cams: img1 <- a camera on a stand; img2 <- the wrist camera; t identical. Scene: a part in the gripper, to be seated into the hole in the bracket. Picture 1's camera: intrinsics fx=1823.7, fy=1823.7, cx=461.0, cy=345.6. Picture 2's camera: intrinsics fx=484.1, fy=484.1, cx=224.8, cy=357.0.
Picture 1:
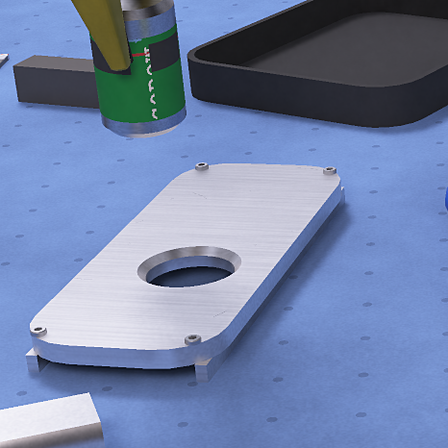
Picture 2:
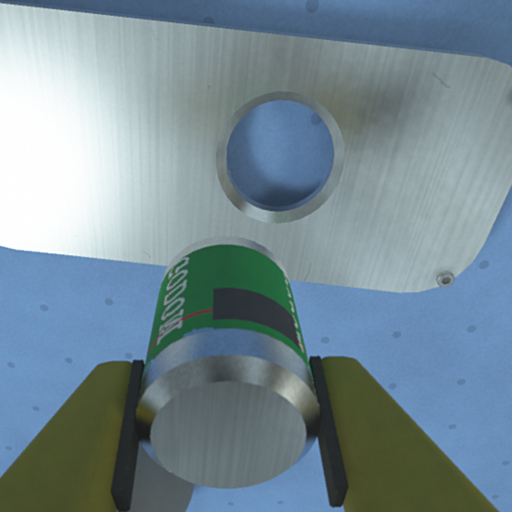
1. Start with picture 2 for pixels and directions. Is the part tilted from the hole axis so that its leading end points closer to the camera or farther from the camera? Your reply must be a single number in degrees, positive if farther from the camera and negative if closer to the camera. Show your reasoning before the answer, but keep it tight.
If it were straight, the part would be seen about 32° from end-on
It's seen about 30° from end-on
Its tail end leans 32 - 30 = 2° closer to the camera, so its leading end points farther from the camera
Answer: 2
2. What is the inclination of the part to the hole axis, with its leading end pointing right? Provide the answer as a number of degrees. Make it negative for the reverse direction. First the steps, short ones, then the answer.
Leading end at (225, 291)
30 mm back along its center line: (227, 411)
If it were straight, that would be at (206, 416)
The difference has a component of 20.6 px right
At about 7.94 px/mm, that's 20.6 / 7.94 = 2.6 mm
Its tail end leans asin(2.6 / 30) = 5° that way, so its leading end points left
Answer: -5
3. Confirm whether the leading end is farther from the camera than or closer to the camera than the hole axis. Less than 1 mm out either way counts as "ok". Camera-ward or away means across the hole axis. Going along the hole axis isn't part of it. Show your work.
Picture 2: leading end at (225, 291), hole at (279, 162)
Picture 1: leading end at (145, 123), hole at (189, 266)
Let g be the gap along the axis, d the offset away from picture 2's camera, and s the offset to the right in picture 2
s ≈ -8.7 mm
In picture 2 it looks 20.1 mm out along the axis: 0.3 g + 0.95 d + 0.12 s = 20.1
In picture 1 it looks 38.6 mm out along the axis: 0.92 g + 0.13 d - 0.36 s = 38.6
Solving: g = 37.1 mm, d = 10.6 mm
Answer: farther
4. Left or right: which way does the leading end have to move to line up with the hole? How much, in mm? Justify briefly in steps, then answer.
Leading end at (225, 291), hole at (279, 162)
Gap along the axis ≈ 36.9 mm
Pushed straight in, it lands at (237, 207)
Its miss has a component of 38.8 px left
Scale that way ≈ 4.44 px/mm
Offset = 38.8 / 4.44 = 8.7 mm
Answer: 8.7 mm right
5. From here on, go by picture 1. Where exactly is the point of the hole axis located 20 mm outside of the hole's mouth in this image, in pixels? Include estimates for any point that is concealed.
(180, 196)
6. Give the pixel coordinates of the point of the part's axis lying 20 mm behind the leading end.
(136, 52)
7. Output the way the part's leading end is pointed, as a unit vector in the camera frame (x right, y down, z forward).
[0.03, 0.86, 0.51]
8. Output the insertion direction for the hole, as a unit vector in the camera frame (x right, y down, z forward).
[0.05, 0.90, 0.43]
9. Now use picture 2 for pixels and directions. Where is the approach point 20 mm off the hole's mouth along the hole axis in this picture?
(280, 197)
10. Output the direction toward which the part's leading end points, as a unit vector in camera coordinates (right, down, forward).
[-0.01, -0.61, 0.79]
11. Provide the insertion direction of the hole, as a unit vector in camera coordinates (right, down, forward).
[0.08, -0.64, 0.77]
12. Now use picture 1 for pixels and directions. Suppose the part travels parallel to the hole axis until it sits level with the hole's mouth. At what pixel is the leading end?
(161, 252)
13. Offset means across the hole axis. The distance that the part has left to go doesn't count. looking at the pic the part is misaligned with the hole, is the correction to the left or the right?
to the right
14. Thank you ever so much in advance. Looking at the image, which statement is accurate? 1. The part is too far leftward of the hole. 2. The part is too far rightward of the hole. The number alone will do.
1
